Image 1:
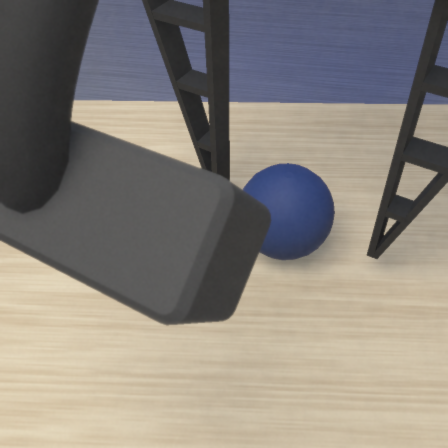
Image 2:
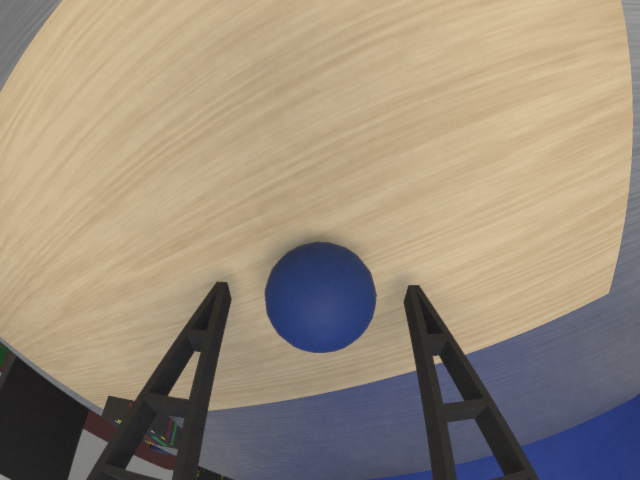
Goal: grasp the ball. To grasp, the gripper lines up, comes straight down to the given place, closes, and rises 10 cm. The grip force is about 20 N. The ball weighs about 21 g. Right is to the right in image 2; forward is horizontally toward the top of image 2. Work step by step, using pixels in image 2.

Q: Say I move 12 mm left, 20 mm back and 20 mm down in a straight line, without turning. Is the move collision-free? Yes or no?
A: Path of the gripper's tip: [317, 293] to [293, 289]
Height above the table: 12 mm to -8 mm
After 19 mm, a finger hits the table at [388, 283].
Answer: No
